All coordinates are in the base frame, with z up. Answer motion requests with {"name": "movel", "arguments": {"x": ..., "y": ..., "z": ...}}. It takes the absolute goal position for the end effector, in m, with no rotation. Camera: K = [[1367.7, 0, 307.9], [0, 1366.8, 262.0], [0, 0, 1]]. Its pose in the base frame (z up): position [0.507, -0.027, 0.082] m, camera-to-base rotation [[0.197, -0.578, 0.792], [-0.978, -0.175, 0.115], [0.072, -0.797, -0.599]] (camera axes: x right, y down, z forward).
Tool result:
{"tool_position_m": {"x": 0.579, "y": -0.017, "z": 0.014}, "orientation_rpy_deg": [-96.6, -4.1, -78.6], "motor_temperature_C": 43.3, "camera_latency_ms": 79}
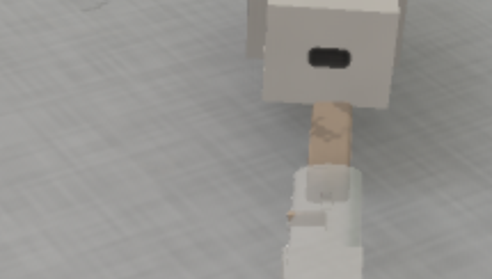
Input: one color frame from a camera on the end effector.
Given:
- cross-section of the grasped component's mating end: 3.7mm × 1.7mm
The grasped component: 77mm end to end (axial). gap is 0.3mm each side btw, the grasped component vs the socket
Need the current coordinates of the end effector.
{"x": 0.579, "y": -0.017, "z": 0.014}

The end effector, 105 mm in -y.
{"name": "movel", "arguments": {"x": 0.579, "y": -0.122, "z": 0.014}}
